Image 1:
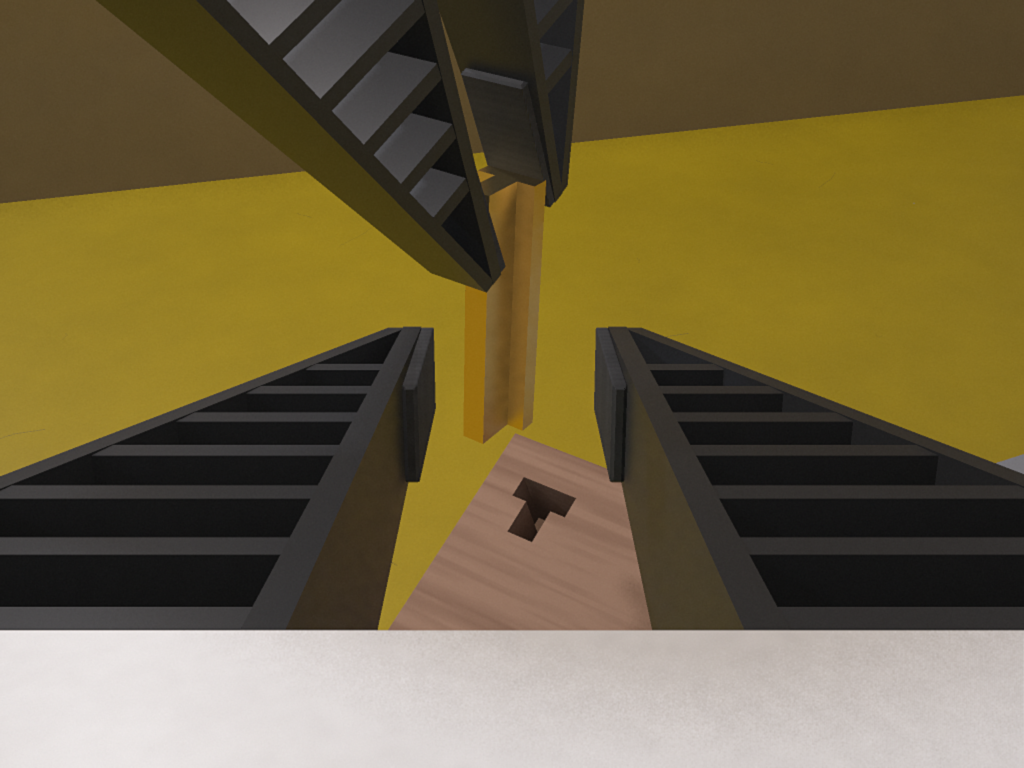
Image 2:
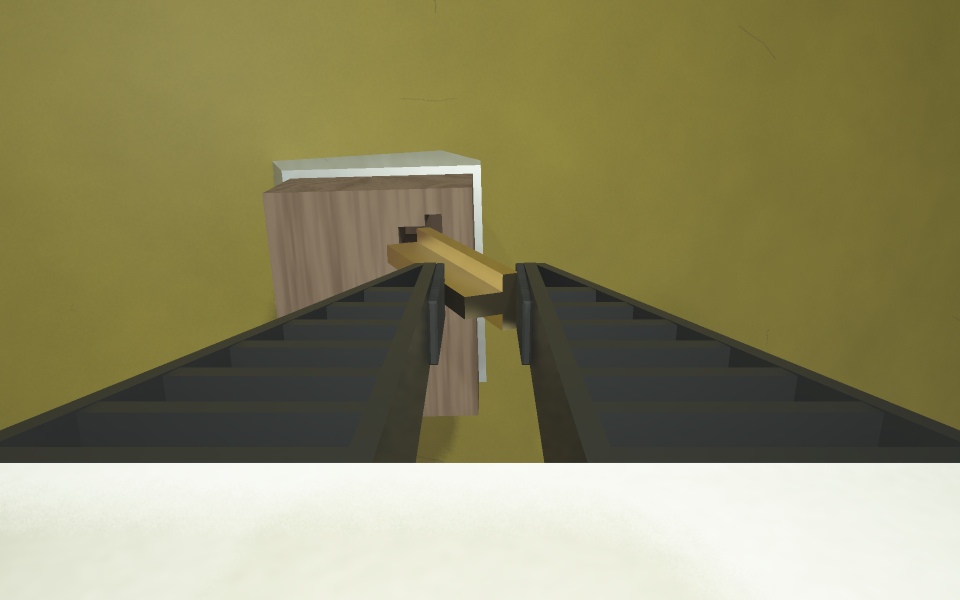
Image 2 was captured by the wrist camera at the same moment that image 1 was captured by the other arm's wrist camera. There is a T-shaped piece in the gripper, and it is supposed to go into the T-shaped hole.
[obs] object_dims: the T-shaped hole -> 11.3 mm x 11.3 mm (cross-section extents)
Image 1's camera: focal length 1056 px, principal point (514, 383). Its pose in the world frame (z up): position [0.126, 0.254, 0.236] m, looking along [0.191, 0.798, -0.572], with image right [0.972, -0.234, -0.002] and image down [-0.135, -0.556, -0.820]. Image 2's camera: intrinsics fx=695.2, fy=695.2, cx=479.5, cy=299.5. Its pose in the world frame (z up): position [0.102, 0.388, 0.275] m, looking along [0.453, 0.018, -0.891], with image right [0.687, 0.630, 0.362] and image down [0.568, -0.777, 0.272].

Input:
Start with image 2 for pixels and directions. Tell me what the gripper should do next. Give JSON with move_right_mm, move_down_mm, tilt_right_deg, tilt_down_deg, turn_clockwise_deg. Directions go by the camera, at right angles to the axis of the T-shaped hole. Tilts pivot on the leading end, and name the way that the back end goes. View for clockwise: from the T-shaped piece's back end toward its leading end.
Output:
{"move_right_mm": 0.3, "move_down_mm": 2.6, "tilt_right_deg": -25, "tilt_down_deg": 0, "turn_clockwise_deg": -2}
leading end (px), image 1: (490, 425)
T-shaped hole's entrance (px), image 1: (534, 511)
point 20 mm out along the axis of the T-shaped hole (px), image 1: (513, 452)
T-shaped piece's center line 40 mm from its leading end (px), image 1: (497, 195)
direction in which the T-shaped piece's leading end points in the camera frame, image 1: [-0.04, 0.85, 0.53]
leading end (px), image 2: (408, 251)
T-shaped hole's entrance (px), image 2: (420, 236)
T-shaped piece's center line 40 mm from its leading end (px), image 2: (486, 301)
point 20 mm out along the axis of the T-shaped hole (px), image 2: (413, 255)
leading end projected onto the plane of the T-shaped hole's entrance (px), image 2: (419, 226)
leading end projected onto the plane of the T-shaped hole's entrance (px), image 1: (522, 507)
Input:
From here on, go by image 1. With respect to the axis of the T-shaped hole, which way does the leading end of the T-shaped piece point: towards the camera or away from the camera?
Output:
towards
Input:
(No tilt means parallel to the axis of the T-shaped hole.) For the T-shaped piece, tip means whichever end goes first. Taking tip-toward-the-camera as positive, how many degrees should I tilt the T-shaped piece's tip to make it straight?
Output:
-17 degrees
